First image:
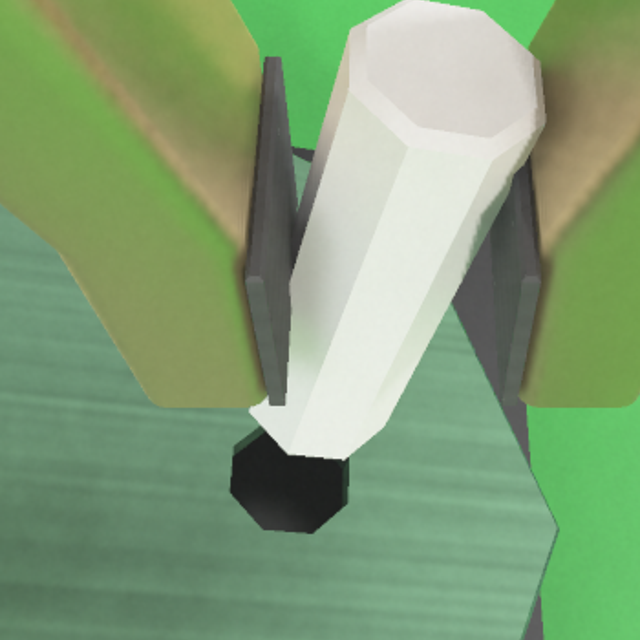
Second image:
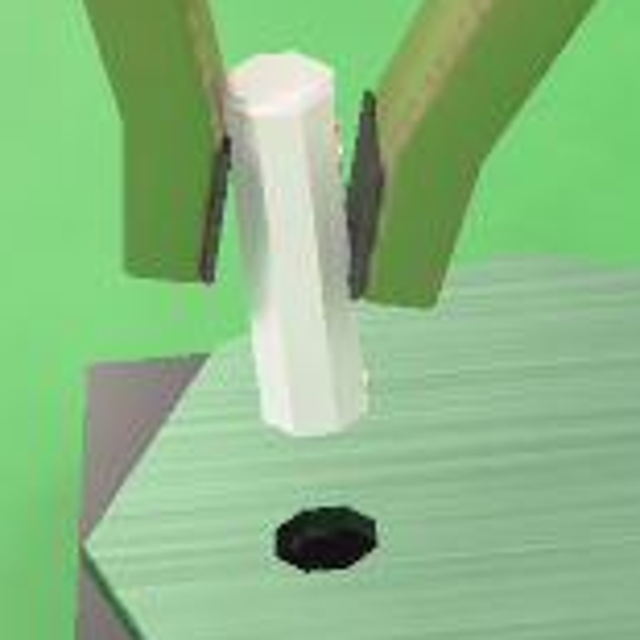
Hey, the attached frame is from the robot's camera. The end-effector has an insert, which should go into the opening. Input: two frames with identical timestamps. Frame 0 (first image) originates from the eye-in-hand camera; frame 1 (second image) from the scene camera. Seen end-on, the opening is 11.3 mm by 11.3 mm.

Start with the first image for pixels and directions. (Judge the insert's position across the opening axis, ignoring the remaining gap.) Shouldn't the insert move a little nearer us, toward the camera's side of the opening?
No
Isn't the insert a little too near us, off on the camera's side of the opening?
Yes
